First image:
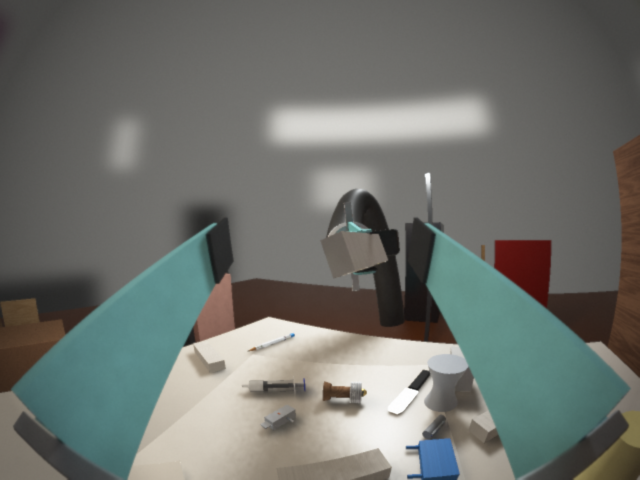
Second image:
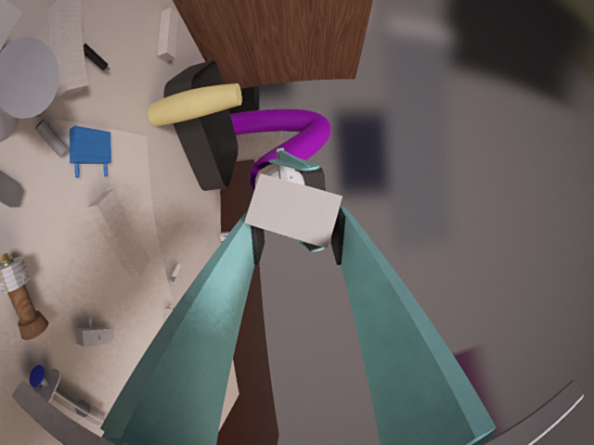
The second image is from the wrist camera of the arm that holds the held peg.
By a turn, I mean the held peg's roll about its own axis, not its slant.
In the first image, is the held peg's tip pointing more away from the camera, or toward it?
toward
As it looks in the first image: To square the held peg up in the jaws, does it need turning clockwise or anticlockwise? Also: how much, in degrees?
17 degrees clockwise
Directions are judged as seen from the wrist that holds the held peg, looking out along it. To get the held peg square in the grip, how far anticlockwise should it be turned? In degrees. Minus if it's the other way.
17
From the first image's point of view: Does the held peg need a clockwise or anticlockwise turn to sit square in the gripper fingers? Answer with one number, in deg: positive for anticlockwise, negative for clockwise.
-17
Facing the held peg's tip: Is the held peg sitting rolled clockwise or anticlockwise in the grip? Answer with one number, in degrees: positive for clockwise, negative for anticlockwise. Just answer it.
-17
